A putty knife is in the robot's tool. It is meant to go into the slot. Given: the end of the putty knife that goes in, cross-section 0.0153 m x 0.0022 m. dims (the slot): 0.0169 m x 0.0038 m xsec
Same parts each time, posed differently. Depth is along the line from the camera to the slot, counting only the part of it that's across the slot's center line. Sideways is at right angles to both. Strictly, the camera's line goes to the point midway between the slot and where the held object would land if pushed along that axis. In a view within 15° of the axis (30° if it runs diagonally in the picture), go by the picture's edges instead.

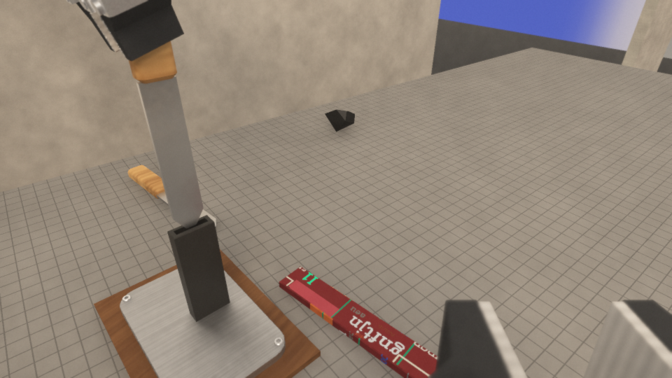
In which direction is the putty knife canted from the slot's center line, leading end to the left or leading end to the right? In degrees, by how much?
0.0°
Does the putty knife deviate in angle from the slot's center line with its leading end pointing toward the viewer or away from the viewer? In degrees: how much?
0.0°
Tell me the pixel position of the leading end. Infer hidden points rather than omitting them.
[191, 225]
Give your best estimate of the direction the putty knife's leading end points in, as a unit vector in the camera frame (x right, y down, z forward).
[0.00, 0.85, 0.53]

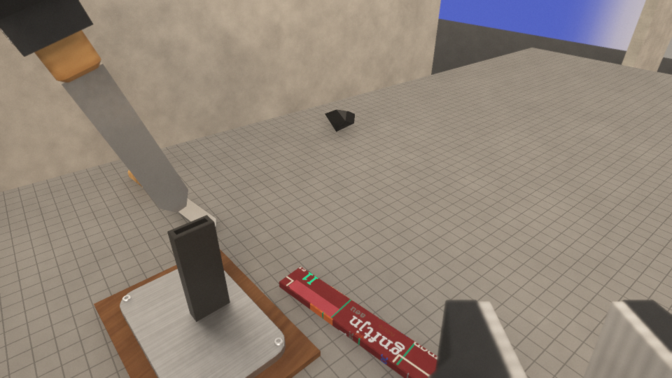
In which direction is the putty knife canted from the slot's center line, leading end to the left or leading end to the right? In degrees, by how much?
16.7° right
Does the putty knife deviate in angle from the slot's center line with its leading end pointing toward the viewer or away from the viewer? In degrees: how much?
7.2° away
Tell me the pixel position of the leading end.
[181, 208]
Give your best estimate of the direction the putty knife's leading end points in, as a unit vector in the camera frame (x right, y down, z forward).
[0.21, 0.68, 0.70]

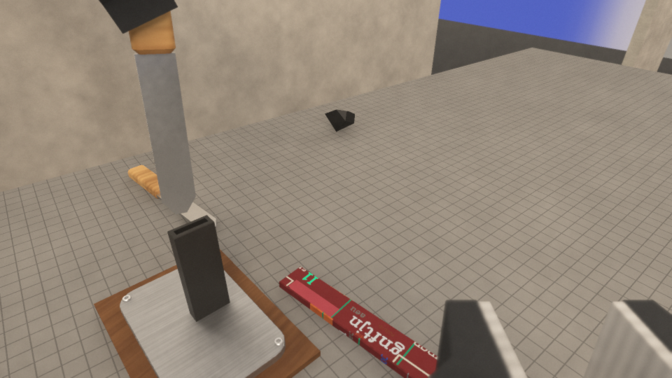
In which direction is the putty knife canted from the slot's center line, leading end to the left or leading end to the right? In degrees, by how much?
3.6° left
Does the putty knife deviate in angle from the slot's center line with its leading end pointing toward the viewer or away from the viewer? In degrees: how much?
4.8° toward
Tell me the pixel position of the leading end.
[181, 212]
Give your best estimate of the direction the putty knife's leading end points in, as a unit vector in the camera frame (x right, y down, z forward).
[-0.03, 0.90, 0.44]

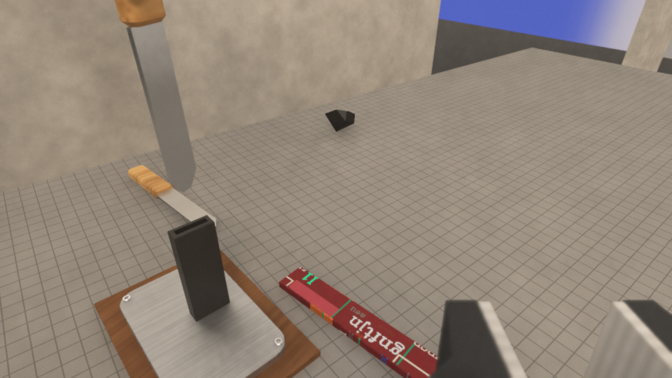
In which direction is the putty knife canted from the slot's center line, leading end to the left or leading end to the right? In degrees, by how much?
1.0° right
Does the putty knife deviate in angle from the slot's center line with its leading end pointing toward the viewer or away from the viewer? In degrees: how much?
1.1° away
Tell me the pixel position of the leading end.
[186, 189]
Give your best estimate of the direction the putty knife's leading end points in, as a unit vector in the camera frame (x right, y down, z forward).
[0.00, 0.83, 0.55]
